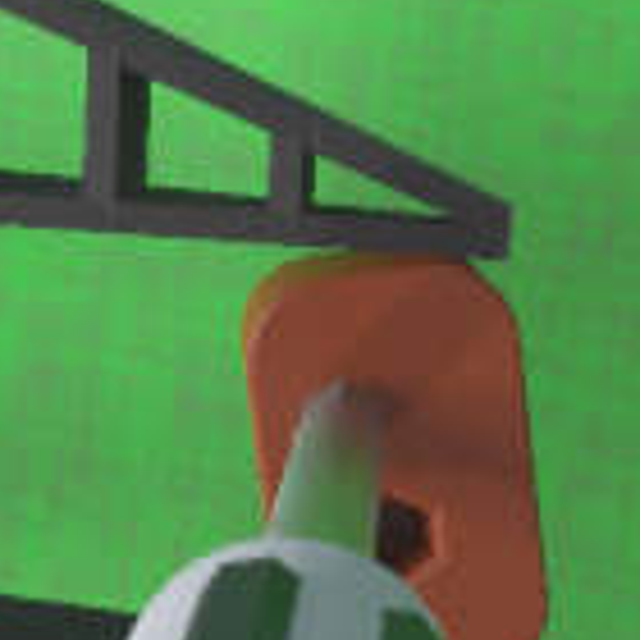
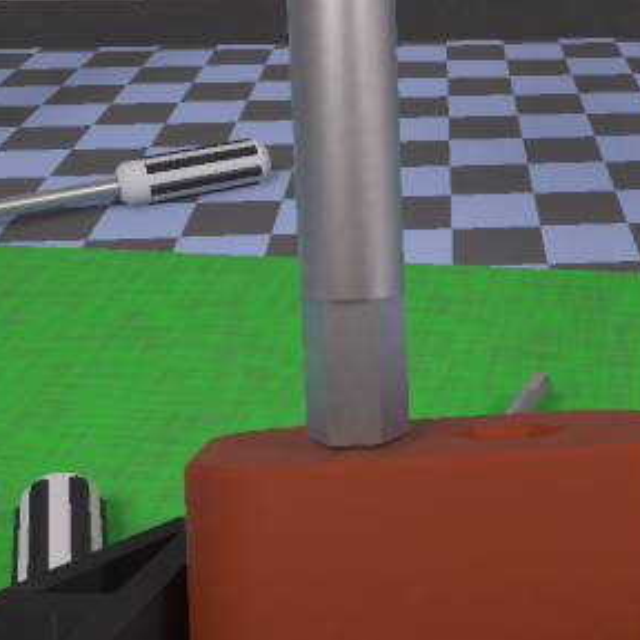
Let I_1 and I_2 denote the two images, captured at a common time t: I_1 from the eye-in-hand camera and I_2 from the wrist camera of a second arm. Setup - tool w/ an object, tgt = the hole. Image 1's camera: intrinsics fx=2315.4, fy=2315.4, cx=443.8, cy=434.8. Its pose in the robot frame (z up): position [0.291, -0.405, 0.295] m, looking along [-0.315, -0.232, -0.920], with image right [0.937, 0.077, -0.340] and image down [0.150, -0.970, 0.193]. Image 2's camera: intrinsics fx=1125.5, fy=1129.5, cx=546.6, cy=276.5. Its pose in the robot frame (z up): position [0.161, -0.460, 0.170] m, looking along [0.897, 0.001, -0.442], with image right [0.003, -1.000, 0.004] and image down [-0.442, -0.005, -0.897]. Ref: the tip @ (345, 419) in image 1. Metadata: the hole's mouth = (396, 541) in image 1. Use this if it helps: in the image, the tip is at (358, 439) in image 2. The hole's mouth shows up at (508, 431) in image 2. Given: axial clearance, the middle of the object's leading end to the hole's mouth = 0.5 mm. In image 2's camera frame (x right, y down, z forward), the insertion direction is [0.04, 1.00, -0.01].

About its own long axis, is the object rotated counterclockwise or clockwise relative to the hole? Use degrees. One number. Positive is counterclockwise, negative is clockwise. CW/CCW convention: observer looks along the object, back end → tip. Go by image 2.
-6
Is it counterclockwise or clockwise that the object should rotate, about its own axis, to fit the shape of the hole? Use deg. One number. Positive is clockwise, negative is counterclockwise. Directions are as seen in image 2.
-6
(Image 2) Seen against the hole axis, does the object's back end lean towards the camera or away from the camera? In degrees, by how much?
towards, 7°
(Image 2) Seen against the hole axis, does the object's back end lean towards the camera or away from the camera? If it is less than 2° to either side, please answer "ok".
towards
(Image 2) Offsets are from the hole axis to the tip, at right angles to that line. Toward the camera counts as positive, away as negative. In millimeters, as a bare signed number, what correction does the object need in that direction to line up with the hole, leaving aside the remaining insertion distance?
-3.8
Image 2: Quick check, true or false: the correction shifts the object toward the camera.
False
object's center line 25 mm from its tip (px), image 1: (330, 492)
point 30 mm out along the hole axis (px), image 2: (492, 16)
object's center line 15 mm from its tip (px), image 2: (350, 218)
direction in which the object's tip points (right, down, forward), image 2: [0.02, 0.99, 0.11]
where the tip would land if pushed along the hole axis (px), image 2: (359, 446)
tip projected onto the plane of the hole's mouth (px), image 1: (344, 418)
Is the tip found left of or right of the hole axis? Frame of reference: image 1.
left
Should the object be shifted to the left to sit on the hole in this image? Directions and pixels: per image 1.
No
